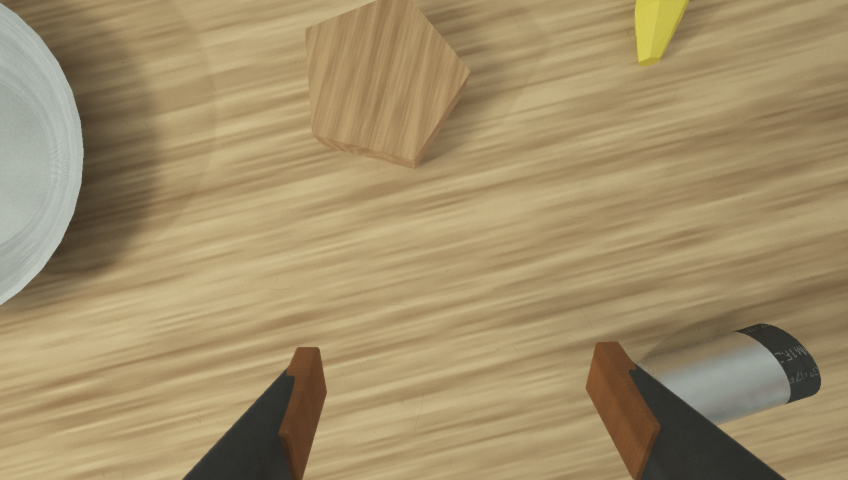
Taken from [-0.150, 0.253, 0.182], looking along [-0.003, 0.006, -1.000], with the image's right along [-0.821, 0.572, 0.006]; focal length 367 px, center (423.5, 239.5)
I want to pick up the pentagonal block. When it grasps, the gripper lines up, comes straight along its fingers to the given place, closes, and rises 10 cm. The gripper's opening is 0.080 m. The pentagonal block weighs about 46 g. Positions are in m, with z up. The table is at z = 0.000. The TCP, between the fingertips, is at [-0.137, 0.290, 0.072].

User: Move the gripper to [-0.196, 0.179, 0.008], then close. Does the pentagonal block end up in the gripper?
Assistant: No

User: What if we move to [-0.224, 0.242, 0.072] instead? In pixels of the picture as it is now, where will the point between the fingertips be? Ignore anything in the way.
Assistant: [604, 70]

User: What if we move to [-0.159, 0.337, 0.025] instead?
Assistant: [551, 388]

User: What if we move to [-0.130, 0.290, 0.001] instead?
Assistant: [432, 324]

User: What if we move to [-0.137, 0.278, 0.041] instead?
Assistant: [430, 312]
